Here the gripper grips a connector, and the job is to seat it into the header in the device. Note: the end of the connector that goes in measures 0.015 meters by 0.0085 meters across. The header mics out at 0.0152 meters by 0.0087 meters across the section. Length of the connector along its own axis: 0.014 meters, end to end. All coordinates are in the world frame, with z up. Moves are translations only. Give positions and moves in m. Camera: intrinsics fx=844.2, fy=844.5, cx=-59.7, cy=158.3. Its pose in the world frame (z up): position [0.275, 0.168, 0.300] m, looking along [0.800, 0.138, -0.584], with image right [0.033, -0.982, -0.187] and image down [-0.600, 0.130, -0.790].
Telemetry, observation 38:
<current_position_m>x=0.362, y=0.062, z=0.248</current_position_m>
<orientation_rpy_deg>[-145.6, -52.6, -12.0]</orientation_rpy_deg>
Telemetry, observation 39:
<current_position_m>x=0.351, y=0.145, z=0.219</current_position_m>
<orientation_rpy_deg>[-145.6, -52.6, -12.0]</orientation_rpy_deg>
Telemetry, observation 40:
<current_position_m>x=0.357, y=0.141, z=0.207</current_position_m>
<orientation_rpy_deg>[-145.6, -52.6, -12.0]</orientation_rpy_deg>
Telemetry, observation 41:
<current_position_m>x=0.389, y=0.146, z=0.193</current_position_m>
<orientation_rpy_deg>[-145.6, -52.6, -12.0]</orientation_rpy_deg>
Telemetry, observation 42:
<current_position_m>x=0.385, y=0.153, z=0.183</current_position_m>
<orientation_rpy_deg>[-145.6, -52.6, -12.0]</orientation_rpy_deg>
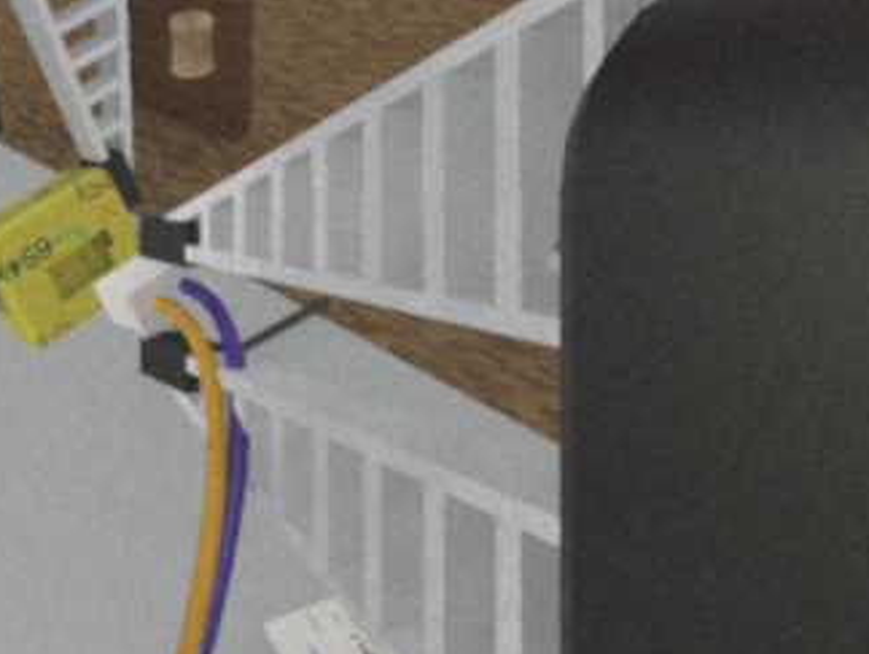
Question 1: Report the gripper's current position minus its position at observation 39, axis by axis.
x=0.034, y=0.008, z=-0.036
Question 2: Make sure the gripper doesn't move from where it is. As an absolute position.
x=0.385, y=0.153, z=0.183
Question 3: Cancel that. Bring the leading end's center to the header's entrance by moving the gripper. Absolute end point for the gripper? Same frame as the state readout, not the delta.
x=0.402, y=0.162, z=0.172
